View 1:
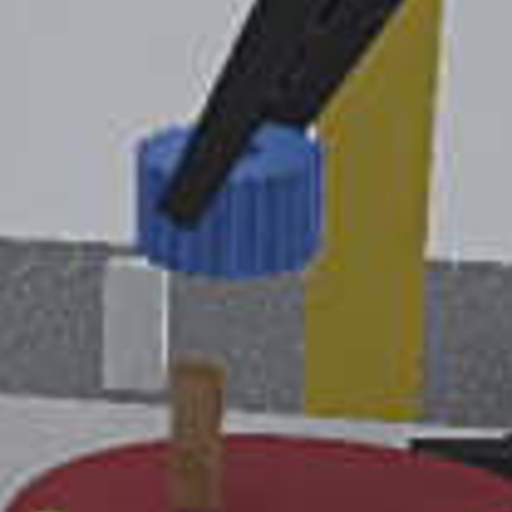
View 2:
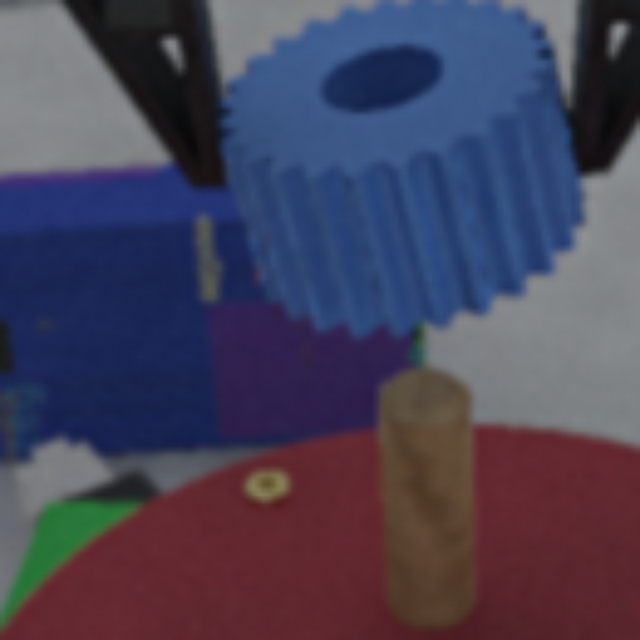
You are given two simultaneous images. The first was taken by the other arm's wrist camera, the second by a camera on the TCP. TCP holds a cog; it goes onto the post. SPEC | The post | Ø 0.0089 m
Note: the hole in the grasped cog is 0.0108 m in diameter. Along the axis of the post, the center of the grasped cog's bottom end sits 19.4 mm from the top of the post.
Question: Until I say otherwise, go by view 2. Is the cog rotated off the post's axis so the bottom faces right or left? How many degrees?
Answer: right, 10.6 degrees

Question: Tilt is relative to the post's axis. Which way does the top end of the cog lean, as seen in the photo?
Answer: Left

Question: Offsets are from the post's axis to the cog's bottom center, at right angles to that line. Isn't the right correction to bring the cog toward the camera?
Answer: No

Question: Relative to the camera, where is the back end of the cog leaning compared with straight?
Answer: Toward the camera

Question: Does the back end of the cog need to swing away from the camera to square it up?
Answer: Yes

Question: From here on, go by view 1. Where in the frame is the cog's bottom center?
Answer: (226, 244)

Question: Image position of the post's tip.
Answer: (198, 357)

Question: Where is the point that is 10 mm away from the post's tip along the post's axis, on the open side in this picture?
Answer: (200, 298)

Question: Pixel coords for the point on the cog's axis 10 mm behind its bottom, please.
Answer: (227, 185)

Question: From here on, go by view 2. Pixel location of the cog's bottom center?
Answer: (422, 232)

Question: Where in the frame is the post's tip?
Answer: (424, 387)

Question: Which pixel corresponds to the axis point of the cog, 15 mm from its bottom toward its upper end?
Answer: (384, 89)

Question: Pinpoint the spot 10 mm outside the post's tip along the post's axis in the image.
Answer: (422, 297)

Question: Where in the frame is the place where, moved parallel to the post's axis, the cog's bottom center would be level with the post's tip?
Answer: (427, 412)

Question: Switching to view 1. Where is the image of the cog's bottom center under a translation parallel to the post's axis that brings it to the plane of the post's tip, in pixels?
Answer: (221, 360)

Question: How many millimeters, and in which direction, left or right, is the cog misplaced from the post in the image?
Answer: 4 mm, right
